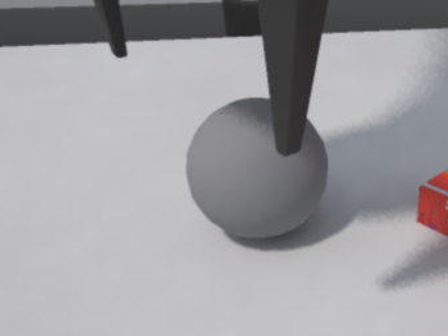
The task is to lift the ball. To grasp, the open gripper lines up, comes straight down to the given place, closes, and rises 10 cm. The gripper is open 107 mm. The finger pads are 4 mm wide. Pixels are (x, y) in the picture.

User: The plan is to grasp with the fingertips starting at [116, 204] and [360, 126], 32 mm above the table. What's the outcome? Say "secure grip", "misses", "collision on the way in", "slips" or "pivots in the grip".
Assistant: secure grip
